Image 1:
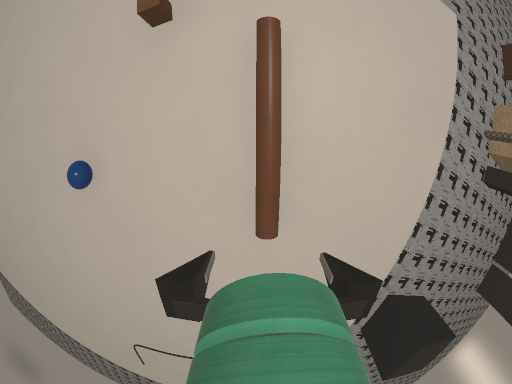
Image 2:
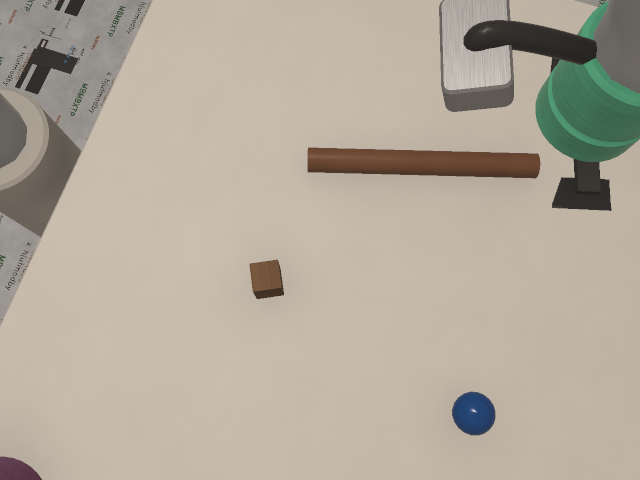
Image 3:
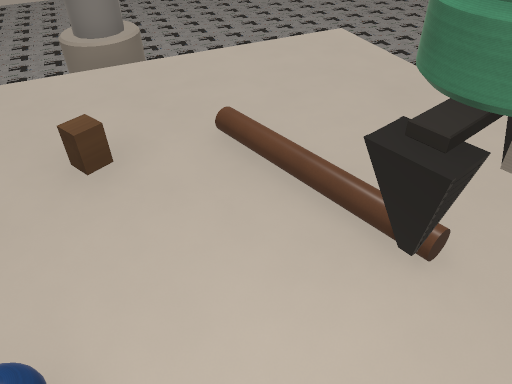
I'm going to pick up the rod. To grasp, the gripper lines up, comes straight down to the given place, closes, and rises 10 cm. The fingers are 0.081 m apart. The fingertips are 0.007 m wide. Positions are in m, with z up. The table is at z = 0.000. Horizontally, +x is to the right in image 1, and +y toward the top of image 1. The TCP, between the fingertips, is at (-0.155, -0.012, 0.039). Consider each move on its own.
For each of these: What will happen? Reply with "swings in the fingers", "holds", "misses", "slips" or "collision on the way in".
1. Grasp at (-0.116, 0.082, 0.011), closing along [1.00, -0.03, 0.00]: collision on the way in
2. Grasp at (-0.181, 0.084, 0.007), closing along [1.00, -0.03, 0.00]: holds
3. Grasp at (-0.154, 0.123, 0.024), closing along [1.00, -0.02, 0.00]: misses
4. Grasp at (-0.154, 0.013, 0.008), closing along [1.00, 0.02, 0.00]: holds
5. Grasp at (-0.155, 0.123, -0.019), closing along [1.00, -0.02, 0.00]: collision on the way in
